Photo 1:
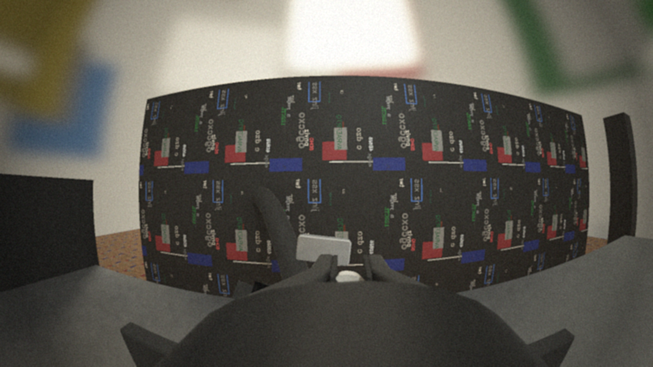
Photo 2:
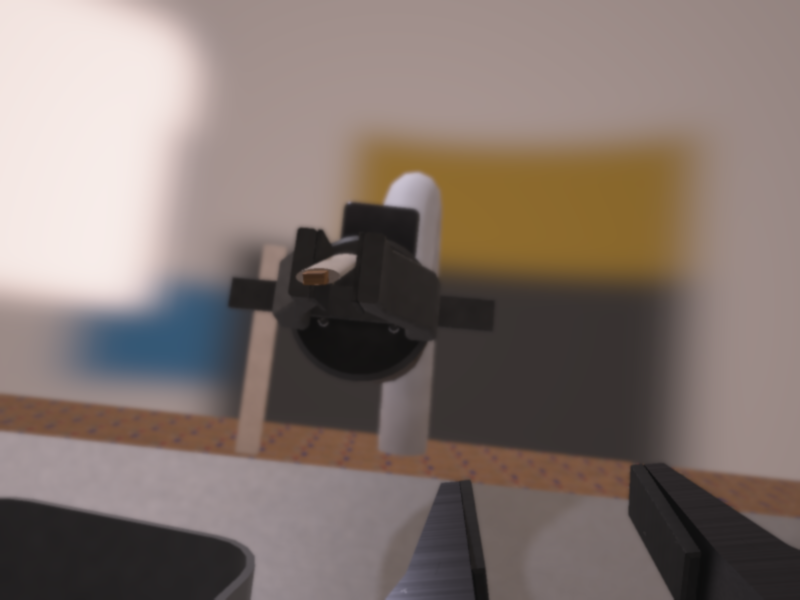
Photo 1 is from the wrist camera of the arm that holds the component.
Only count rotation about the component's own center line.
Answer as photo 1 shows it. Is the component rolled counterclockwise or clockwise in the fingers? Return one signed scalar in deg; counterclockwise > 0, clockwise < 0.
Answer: -7

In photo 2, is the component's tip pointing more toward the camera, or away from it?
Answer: Toward
